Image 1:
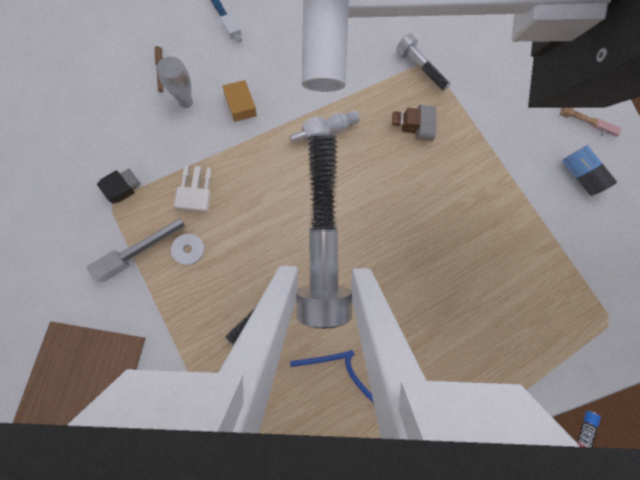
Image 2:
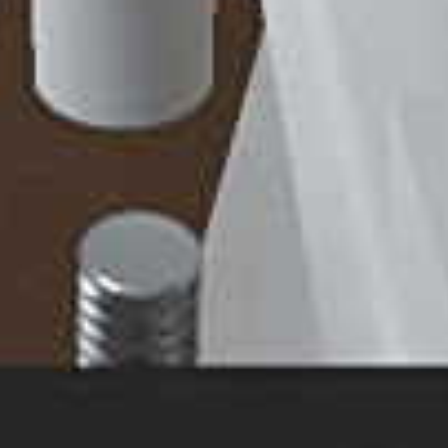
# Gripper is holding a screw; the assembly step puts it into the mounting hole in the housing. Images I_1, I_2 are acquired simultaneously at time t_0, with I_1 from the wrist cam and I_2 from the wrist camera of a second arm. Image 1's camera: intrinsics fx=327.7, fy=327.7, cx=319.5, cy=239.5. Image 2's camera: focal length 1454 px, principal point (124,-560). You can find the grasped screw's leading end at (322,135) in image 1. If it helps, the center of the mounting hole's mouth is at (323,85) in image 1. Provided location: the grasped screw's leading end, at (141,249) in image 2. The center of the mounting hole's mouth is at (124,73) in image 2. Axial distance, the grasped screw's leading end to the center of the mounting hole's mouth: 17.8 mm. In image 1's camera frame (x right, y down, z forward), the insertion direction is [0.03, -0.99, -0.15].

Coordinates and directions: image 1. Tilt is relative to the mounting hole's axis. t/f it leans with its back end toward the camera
true
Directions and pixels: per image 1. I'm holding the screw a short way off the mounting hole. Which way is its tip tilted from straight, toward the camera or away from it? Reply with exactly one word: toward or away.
away
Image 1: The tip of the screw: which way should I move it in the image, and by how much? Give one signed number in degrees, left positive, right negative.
-2°
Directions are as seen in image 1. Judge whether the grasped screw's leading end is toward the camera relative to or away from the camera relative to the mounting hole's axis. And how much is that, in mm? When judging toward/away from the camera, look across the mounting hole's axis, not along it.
away, 2 mm
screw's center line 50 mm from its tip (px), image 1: (323,263)
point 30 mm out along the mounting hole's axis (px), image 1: (321,167)
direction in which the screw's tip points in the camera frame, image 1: [-0.01, -0.99, -0.11]
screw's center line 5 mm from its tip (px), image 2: (139,299)
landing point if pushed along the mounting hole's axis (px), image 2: (141,73)
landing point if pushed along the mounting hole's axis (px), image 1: (323,86)
